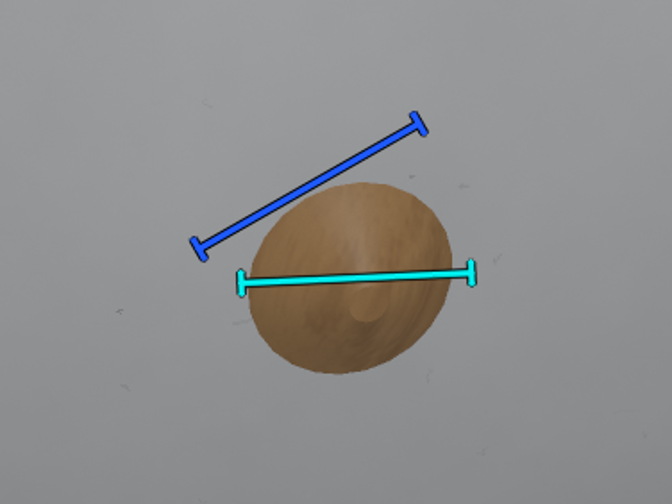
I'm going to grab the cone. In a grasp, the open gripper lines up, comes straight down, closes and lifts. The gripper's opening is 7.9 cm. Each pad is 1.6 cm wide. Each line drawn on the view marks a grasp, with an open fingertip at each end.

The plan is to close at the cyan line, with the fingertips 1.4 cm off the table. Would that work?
No
